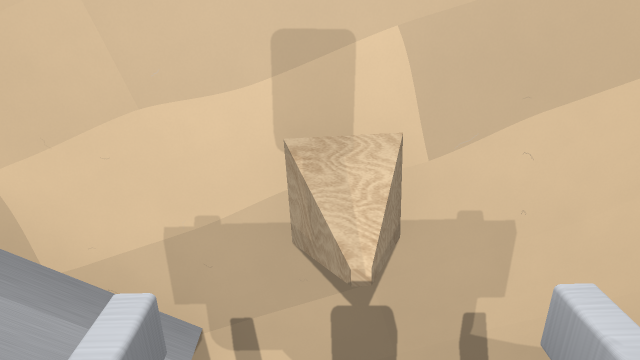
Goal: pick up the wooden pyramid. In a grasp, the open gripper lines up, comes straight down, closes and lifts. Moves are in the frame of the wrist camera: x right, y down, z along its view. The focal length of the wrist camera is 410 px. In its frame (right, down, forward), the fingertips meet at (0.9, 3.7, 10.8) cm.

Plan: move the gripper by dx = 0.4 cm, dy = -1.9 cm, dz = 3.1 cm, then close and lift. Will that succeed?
Yes

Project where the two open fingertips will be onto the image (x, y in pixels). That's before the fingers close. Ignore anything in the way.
(210, 236) and (508, 230)

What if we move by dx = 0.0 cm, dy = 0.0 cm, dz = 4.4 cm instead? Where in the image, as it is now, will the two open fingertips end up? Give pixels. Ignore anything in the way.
(208, 282) and (480, 276)
